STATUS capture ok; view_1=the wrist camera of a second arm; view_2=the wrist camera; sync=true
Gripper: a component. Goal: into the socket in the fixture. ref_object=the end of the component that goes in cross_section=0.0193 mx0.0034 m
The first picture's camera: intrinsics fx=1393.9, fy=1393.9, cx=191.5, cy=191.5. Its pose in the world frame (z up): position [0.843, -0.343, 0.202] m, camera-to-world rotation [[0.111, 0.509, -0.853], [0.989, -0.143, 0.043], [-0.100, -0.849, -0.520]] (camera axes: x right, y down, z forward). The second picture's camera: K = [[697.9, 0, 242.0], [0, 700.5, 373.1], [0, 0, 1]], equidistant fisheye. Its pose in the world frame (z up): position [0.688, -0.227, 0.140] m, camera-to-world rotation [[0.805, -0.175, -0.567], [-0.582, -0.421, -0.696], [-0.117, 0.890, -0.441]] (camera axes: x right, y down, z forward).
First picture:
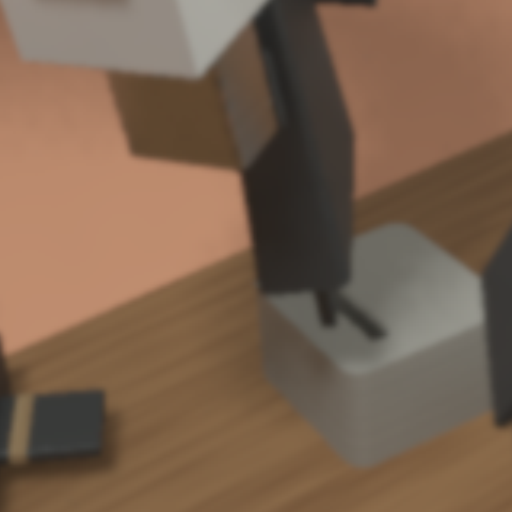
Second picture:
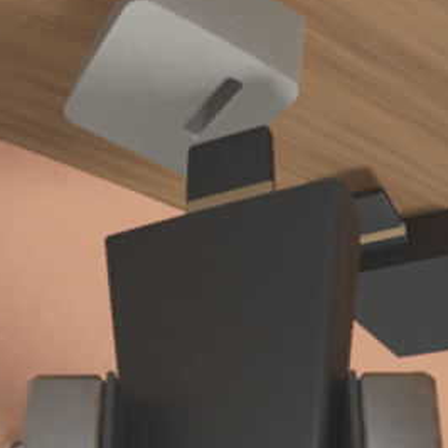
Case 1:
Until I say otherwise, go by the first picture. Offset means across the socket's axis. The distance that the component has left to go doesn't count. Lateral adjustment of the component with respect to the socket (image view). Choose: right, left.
Right
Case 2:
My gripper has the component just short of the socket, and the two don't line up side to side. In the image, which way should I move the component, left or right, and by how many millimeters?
Right, 4.7 mm
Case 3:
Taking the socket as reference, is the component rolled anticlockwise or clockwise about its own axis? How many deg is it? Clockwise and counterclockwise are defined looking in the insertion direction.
clockwise, 35 degrees
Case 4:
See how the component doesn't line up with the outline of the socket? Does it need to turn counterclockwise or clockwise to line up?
counterclockwise
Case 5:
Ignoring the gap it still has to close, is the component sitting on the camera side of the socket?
Yes
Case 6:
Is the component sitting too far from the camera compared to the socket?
No
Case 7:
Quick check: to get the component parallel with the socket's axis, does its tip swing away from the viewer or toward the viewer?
toward
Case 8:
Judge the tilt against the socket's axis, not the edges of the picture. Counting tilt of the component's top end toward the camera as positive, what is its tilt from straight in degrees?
5°
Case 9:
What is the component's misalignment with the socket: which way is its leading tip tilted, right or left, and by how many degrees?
Right, 7 degrees
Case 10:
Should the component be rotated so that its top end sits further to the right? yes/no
yes
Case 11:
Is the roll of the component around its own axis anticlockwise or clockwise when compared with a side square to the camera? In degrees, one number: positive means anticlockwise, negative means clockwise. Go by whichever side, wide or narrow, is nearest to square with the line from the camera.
-10
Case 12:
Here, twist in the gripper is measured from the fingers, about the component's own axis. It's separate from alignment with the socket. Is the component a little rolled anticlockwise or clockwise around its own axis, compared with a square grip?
anticlockwise
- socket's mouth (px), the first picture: (354, 312)
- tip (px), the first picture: (330, 297)
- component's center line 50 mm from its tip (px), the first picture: (284, 98)
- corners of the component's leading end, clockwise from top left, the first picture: (324, 270), (339, 268), (337, 327), (321, 328)
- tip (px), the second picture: (229, 139)
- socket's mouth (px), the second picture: (212, 109)
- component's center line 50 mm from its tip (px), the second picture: (231, 350)
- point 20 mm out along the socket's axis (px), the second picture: (198, 174)
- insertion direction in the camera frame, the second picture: [0.12, -0.89, 0.44]
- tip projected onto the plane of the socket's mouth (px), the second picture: (233, 120)
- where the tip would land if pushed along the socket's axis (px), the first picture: (332, 321)
